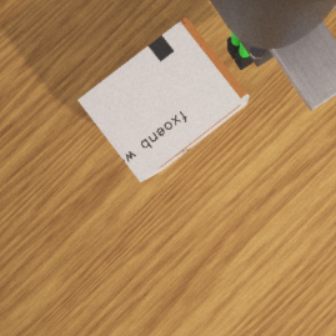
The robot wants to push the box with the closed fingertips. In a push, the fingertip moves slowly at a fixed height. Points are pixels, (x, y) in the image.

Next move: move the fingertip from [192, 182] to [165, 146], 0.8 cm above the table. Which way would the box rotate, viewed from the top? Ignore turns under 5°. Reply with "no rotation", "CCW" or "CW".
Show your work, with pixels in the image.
In the image, it goes mostly up.
The center of mass is at [172, 102]. Projected to the push's height, it's at [177, 105].
The push's line passes left of the center of mass.
Pushing up, left of the center of mass, turns it clockwise.
Answer: CW
